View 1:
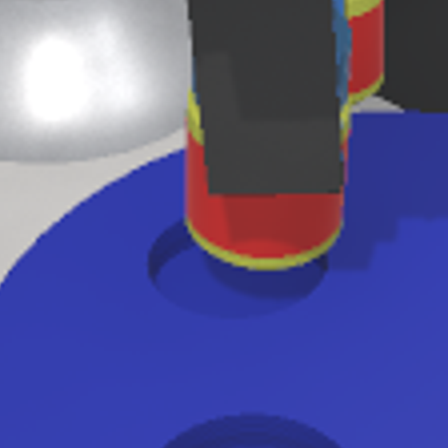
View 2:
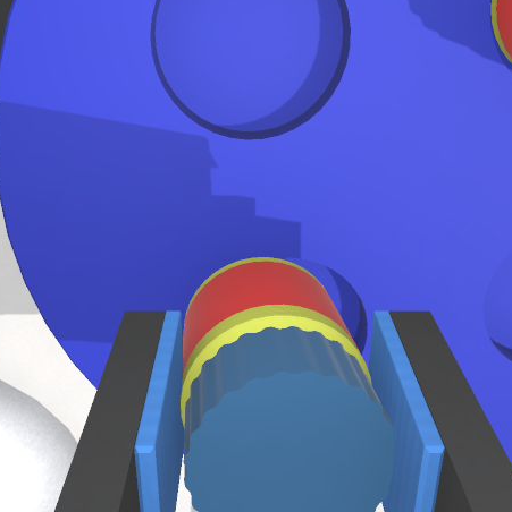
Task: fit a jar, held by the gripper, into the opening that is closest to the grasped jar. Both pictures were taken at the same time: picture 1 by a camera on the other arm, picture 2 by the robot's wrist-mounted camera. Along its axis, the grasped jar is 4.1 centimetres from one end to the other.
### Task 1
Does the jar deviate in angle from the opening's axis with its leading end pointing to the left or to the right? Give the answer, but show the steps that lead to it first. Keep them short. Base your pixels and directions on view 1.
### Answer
Leading end at [263, 225]
10 mm back along its center line: [265, 180]
If it were straight, that would be at [261, 179]
The difference has a component of 3.9 px to the right
At about 5.67 px/mm, that's 3.9 / 5.67 = 0.7 mm
Its rear end leans asin(0.7 / 10) = 4° that way, so its leading end points to the left
Final answer: Left
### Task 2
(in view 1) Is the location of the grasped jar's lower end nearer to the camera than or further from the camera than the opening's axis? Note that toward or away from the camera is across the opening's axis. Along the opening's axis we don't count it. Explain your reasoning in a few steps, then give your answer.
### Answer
View 1: leading end at [263, 225], opening at [237, 258]
View 2: leading end at [259, 324], opening at [284, 334]
Let g be the gap along the axis, d the offset away from view 1's camera, and s the offset to the right in view 1
s ≈ 4.8 mm
In view 1 it looks 5.6 mm out along the axis: 0.8 g + 0.61 d - 0.01 s = 5.6
In view 2 it looks -4.3 mm across the axis (right is positive): -1.0 d + 0.06 s = -4.3
Solving: g = 3.6 mm, d = 4.6 mm
Final answer: Further
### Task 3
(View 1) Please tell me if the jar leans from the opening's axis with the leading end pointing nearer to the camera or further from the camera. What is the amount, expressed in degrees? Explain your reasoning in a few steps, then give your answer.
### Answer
If it were straight, the jar would be seen about 54° from end-on
It's seen about 51° from end-on
Its rear end leans 54 - 51 = 3° nearer to the camera, so its leading end points further from the camera
Final answer: Further, 3°
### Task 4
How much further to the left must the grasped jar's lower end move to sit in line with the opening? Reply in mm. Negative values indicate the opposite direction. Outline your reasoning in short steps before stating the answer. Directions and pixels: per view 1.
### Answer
Leading end at [263, 225], opening at [237, 258]
Gap along the axis ≈ 3.6 mm
Pushed straight in, it lands at [263, 241]
Its miss has a component of 26.8 px to the right
Scale that way ≈ 5.57 px/mm
Offset = 26.8 / 5.57 = 4.8 mm
Final answer: 4.8
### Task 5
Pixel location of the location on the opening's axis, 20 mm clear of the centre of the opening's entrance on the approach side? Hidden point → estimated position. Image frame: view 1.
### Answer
[232, 164]
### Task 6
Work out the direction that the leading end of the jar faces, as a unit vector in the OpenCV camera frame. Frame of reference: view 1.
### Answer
[-0.02, 0.86, 0.51]
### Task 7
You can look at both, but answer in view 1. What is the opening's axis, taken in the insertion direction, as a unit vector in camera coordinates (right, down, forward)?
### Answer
[0.05, 0.88, 0.46]
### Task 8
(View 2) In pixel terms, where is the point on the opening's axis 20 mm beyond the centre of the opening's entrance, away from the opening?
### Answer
[295, 396]
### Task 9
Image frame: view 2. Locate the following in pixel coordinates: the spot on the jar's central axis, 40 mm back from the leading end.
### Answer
[291, 462]
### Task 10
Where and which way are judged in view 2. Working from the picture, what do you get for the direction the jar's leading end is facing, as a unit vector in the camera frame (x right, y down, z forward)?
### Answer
[-0.08, -0.29, 0.95]
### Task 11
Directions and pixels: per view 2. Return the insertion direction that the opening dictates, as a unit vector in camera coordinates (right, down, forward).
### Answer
[-0.03, -0.36, 0.93]
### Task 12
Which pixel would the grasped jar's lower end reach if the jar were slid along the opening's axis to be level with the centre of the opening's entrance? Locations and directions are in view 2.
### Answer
[258, 315]
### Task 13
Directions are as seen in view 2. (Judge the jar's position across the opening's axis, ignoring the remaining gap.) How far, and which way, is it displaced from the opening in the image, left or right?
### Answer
4.5 mm left
